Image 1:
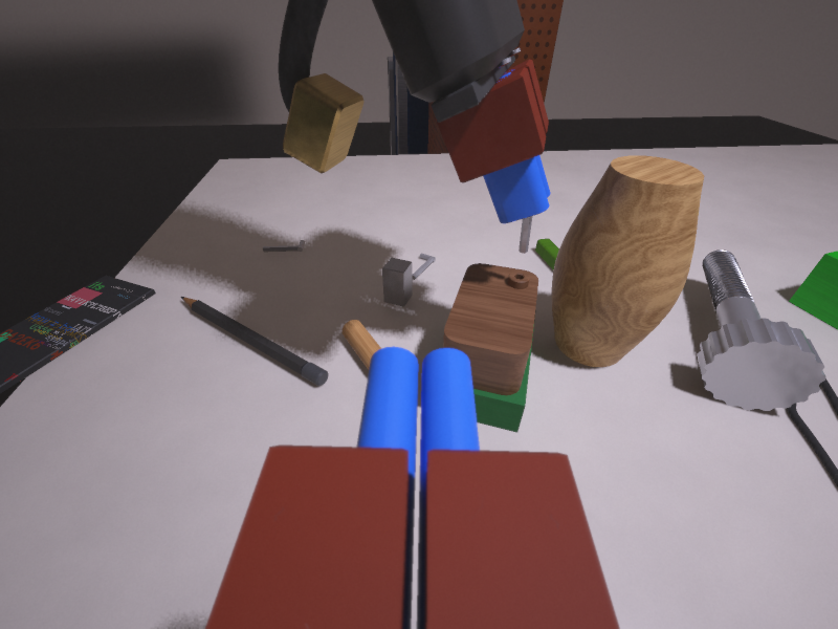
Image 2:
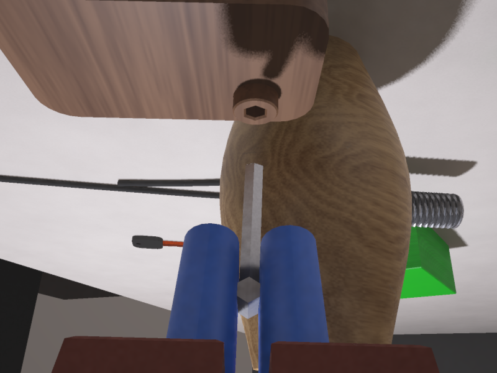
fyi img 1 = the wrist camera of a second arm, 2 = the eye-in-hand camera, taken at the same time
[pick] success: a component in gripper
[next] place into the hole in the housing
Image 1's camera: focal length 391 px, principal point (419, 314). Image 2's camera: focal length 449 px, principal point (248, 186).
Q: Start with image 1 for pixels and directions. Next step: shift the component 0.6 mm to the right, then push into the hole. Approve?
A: Not yet. Tilt the component's tail end 4 degrees to the right, pivoting on its tip. Then make that move, and push it straight in.

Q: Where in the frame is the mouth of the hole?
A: (519, 276)

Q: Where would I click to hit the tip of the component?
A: (523, 251)

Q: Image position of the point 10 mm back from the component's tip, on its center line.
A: (525, 234)

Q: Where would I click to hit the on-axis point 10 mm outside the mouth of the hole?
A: (522, 260)

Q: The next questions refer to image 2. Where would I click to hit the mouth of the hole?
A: (255, 113)

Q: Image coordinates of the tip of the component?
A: (254, 167)

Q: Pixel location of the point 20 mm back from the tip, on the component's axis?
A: (250, 249)

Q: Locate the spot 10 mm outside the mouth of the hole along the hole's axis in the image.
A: (254, 148)

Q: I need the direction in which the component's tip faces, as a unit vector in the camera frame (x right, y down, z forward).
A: [0.04, -0.88, 0.47]

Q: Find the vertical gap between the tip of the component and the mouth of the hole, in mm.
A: 15.1 mm

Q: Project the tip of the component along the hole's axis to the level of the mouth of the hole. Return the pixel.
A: (255, 111)

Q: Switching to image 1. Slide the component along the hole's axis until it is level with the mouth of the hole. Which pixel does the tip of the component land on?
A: (518, 276)
